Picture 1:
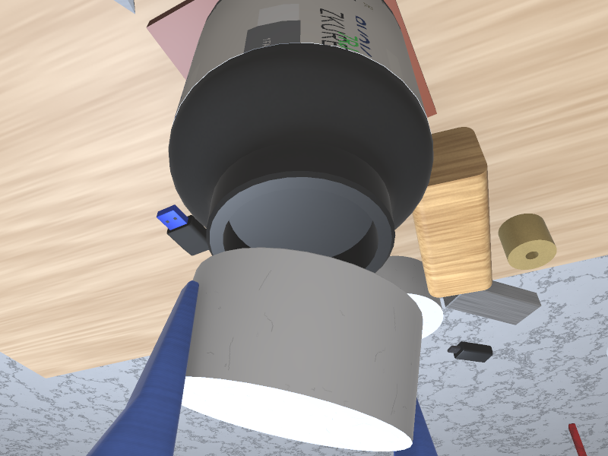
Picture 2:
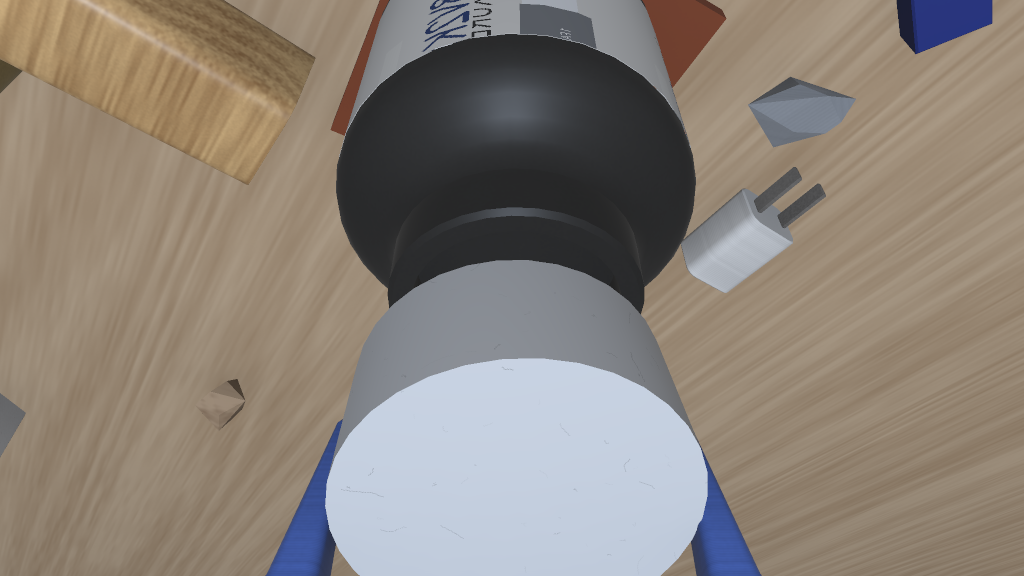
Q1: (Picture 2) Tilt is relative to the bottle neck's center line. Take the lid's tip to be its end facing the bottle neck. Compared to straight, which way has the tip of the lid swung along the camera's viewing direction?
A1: Away from the camera
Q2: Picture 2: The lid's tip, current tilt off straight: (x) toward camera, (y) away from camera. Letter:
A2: y
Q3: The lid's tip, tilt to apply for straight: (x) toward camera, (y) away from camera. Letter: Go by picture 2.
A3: x
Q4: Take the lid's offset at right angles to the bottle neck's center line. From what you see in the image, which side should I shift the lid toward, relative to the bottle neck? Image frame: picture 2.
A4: The right
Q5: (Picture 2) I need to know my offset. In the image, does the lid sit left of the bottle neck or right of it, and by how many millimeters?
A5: Left of it, 1 mm
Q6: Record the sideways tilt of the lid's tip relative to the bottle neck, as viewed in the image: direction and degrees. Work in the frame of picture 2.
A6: Left, 3°
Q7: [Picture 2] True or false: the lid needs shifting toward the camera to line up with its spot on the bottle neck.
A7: True
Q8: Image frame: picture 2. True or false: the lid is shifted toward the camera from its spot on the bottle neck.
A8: False
